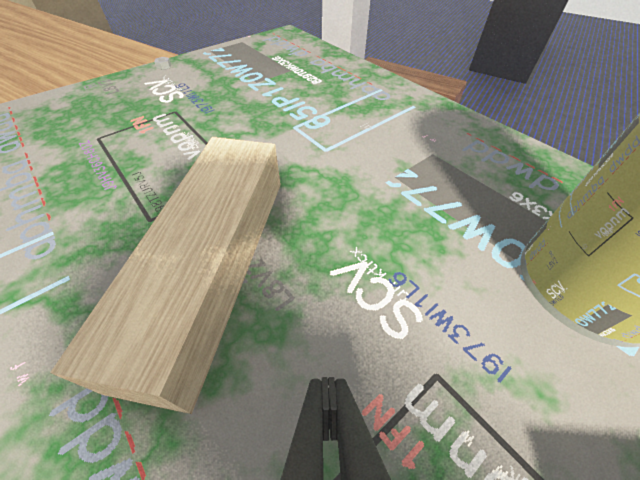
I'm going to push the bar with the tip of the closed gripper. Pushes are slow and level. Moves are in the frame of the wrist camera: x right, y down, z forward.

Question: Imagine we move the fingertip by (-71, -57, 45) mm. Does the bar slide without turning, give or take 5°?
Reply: No

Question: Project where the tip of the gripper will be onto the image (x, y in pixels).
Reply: (190, 240)
